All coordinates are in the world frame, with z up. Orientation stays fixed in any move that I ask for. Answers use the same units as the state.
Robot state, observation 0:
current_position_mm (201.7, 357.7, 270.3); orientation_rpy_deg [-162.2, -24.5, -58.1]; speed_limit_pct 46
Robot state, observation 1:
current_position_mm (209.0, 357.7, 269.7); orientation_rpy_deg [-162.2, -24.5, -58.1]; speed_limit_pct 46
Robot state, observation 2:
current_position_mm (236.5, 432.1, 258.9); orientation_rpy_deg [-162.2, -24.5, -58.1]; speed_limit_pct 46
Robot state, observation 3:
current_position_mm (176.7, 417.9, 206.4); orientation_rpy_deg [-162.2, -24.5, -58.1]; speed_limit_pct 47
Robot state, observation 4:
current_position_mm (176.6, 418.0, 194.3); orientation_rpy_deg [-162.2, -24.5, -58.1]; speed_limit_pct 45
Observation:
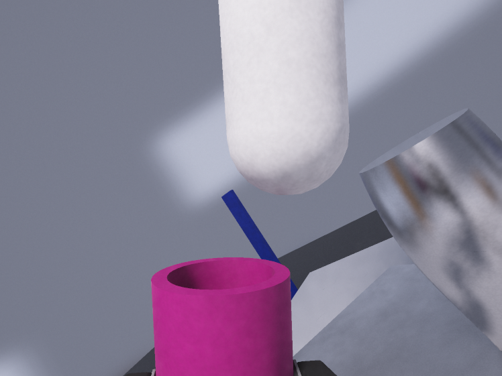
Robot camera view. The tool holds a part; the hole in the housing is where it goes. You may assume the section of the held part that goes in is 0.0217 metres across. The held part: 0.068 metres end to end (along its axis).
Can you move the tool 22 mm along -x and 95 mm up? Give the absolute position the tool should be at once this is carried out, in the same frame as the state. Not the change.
(154.6, 418.0, 289.3)
